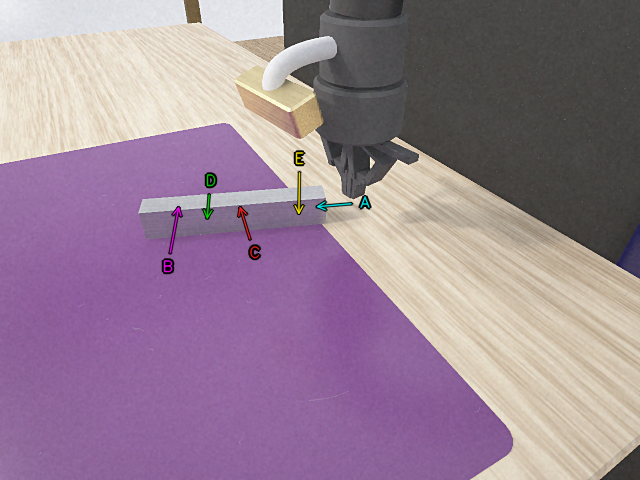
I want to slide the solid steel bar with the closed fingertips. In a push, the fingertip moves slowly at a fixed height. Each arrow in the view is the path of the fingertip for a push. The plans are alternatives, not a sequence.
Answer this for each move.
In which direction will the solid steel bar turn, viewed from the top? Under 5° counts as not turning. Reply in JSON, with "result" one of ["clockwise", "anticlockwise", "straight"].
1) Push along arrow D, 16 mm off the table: {"result": "anticlockwise"}
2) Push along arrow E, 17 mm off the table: {"result": "clockwise"}
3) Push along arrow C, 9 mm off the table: {"result": "anticlockwise"}
